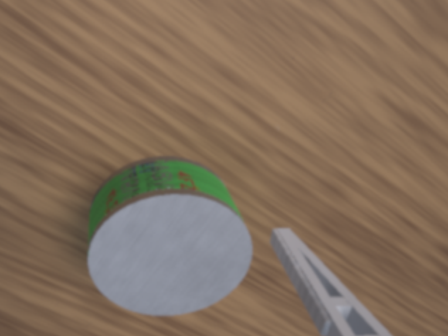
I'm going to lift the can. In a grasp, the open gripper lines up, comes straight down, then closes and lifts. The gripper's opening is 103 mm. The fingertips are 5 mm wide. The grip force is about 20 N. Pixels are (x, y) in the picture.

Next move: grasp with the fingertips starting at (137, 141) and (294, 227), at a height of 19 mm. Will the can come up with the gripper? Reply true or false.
false
